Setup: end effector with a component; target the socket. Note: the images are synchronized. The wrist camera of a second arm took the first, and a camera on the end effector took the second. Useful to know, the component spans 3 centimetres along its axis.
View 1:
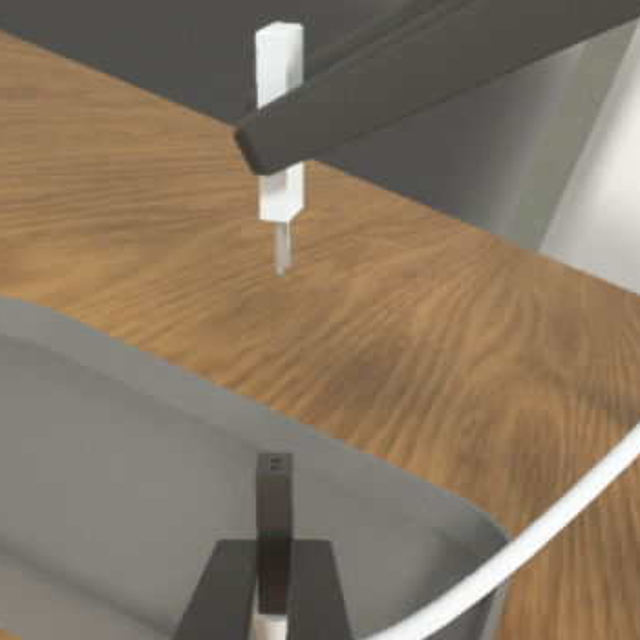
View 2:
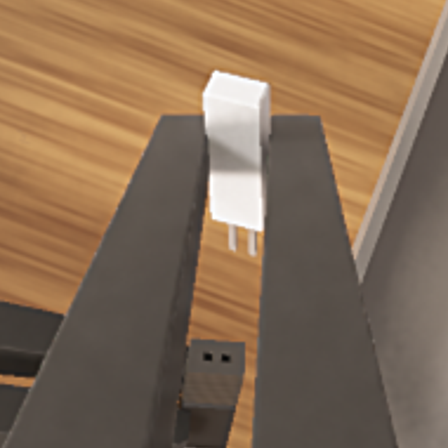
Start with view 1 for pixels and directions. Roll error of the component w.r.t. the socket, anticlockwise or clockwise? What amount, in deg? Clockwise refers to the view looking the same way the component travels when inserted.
17.0° clockwise
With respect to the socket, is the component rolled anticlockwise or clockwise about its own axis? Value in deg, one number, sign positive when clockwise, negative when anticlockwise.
17.0
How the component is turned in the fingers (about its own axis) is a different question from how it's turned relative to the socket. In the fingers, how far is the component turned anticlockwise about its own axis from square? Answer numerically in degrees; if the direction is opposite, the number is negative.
-17.0
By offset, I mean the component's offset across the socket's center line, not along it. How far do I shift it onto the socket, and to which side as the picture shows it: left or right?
1 mm to the left
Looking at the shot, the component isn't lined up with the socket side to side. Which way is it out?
Right
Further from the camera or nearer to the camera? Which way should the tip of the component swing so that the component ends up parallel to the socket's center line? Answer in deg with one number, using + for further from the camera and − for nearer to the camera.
-8.5
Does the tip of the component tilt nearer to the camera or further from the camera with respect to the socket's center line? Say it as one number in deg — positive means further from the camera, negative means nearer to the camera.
8.5
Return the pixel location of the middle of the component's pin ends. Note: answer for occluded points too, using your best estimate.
(282,269)
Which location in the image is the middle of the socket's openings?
(274,463)
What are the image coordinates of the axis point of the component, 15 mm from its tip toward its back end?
(281,155)
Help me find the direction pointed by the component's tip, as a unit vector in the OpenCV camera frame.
[-0.02, 0.84, 0.54]
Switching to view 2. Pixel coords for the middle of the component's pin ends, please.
(243,250)
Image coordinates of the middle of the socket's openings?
(217,356)
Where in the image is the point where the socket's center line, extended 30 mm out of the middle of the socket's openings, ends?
(244,231)
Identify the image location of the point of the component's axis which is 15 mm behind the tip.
(240,174)
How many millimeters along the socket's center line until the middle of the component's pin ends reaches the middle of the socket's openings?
28 mm
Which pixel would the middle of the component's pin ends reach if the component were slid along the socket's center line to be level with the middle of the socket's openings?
(217,366)
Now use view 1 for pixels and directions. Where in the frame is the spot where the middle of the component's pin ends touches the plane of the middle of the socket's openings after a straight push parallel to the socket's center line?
(284,463)
